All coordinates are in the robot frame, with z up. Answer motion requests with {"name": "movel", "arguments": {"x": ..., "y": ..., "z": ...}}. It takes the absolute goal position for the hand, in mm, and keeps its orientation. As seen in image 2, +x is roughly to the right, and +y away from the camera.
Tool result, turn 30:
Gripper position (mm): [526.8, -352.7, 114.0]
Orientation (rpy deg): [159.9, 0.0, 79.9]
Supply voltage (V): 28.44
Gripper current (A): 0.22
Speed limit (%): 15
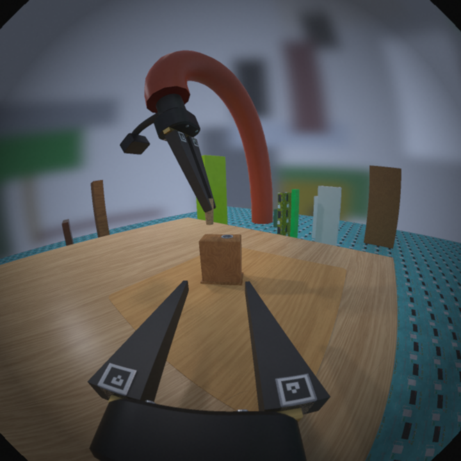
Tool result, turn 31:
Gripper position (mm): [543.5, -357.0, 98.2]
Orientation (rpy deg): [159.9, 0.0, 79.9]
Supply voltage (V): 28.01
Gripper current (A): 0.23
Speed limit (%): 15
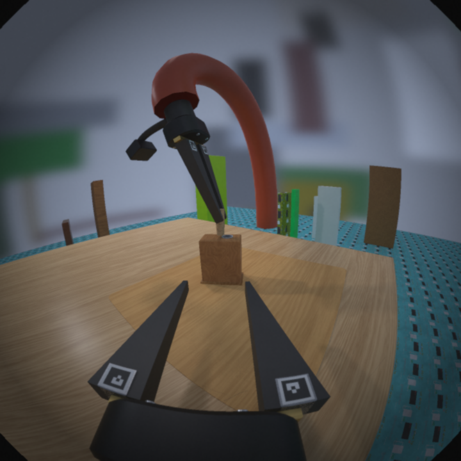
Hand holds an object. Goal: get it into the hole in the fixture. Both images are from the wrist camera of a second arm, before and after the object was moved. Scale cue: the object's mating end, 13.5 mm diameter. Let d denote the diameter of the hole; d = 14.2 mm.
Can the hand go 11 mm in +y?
{"name": "movel", "arguments": {"x": 543.5, "y": -346.0, "z": 98.2}}
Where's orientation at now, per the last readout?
[159.9, 0.0, 79.9]
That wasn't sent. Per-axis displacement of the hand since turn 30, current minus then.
[16.7, -4.3, -15.8]
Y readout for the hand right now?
-357.0
